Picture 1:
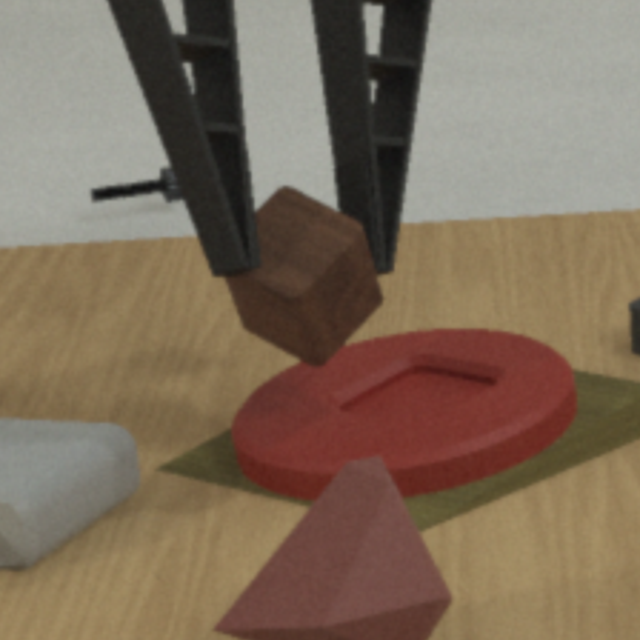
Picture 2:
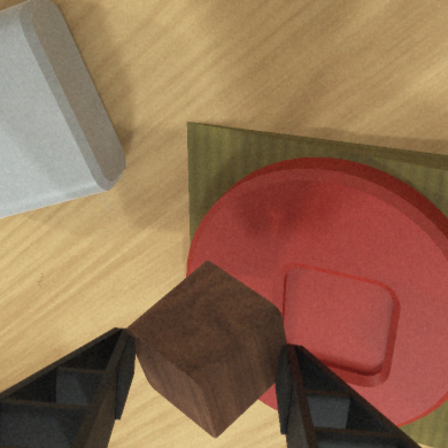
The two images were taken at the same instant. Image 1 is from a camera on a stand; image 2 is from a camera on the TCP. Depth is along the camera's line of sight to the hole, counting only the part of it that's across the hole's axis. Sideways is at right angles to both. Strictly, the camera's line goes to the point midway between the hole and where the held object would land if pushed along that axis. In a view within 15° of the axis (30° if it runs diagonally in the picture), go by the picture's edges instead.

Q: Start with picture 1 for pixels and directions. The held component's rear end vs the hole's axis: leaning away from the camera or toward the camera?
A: Toward

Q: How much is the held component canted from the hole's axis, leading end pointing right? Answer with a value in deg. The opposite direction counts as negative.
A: 4
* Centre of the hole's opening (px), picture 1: [417, 387]
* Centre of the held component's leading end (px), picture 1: [313, 311]
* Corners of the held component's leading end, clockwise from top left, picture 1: [307, 253], [388, 297], [319, 371], [237, 325]
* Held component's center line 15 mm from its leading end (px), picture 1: [296, 261]
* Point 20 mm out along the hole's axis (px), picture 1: [399, 291]
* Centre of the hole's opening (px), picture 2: [331, 327]
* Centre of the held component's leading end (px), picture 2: [248, 315]
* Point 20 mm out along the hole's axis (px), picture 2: [301, 380]
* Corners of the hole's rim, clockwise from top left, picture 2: [282, 267], [393, 293], [379, 384], [277, 357]
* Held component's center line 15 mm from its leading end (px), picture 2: [194, 364]
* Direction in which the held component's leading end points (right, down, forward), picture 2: [0.69, -0.65, 0.32]
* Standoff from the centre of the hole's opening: 18.9 mm
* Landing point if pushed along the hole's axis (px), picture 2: [282, 269]
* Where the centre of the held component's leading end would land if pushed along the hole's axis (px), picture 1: [331, 402]

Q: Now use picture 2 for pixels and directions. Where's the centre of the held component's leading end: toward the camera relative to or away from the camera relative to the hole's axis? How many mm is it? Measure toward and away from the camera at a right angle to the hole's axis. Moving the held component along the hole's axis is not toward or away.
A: 5.9 mm toward
